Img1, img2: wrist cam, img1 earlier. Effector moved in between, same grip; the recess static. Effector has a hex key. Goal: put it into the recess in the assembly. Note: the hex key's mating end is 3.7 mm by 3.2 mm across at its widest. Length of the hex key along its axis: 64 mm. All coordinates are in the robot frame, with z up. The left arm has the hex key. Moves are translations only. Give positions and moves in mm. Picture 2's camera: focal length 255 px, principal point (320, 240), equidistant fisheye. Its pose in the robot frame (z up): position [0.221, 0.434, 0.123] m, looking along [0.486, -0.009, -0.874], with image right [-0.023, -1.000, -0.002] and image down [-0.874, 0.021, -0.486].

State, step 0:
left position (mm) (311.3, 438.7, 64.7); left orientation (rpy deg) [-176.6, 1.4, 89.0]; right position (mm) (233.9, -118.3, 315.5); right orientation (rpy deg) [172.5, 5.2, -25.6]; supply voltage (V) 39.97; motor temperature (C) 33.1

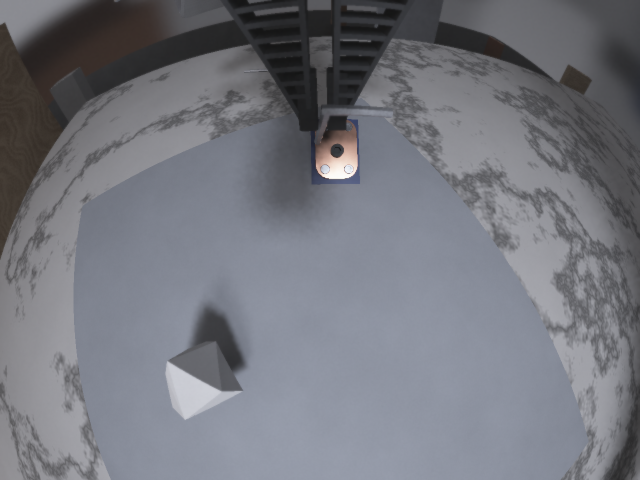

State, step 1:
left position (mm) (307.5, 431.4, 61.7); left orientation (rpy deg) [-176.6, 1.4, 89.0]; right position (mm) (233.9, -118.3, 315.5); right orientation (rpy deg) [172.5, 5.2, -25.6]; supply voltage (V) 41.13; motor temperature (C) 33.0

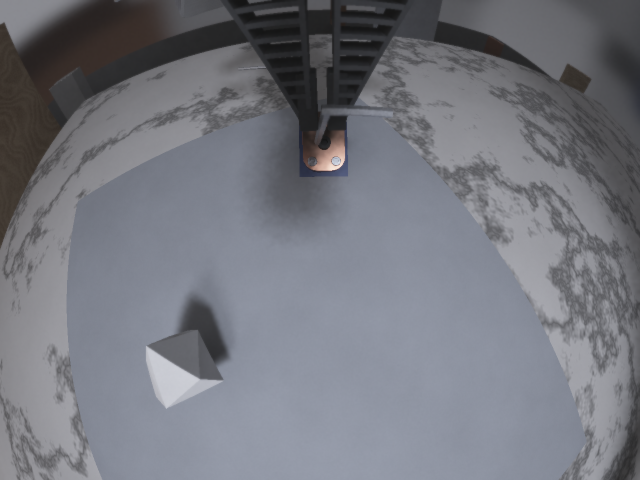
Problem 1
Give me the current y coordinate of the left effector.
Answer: 431.4 mm
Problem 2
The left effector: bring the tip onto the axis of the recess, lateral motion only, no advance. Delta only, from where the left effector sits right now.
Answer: (0.0, -3.9, 0.0)
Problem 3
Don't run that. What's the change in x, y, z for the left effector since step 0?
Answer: (-3.8, -7.3, -3.0)
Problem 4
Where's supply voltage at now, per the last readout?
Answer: 41.13 V
